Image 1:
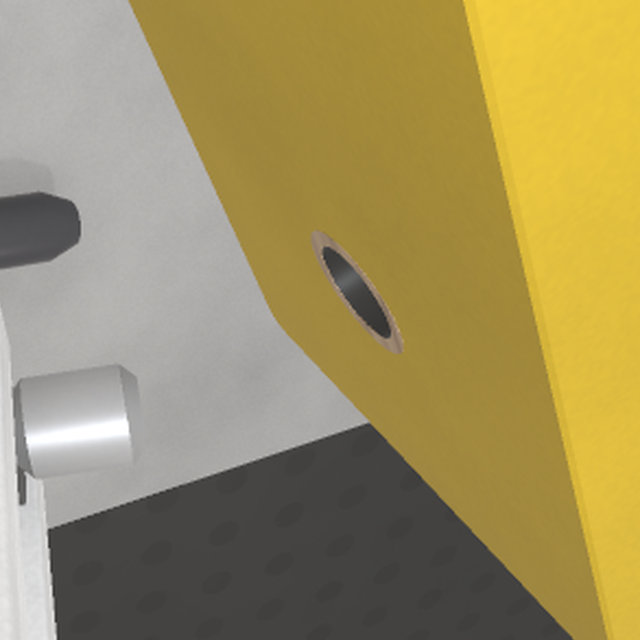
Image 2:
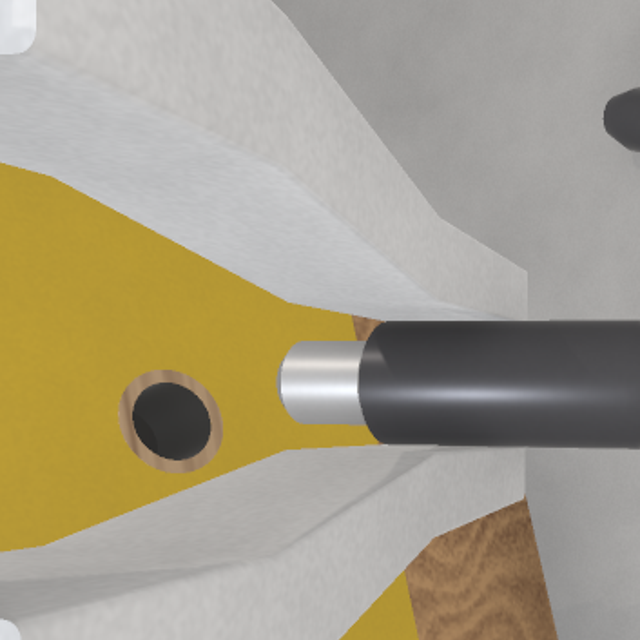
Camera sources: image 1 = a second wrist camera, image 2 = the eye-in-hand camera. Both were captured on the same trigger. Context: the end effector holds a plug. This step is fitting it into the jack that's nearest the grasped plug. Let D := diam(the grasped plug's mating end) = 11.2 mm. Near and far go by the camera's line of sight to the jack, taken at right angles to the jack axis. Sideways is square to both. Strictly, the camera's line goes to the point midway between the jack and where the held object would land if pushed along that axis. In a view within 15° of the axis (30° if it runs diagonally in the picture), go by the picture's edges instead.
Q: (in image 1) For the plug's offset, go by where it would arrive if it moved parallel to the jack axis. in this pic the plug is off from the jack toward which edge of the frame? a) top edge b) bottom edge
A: a
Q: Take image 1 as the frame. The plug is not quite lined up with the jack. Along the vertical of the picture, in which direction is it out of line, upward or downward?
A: Upward
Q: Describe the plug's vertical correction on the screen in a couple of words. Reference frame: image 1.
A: Move it down
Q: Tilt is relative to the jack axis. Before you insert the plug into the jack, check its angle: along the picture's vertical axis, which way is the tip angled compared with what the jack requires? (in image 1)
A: Down
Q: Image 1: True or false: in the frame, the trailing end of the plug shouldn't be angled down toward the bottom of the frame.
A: False
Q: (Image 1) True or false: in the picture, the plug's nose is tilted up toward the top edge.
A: False
